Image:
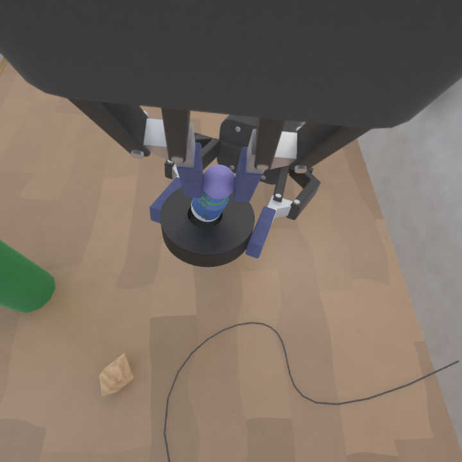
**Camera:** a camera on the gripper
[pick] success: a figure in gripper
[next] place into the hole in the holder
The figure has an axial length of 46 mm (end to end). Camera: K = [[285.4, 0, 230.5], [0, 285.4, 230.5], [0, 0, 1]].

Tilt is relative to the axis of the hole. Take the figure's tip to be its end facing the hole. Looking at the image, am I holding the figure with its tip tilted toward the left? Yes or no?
Yes

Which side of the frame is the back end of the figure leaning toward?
Right

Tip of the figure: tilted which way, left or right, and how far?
10° to the left

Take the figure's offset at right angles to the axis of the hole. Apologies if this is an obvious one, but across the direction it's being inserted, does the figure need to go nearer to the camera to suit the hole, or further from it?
nearer

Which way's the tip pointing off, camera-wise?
Away from the camera.

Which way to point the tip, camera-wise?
Toward the camera.

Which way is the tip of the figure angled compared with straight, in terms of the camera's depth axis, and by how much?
Away from the camera, 19°
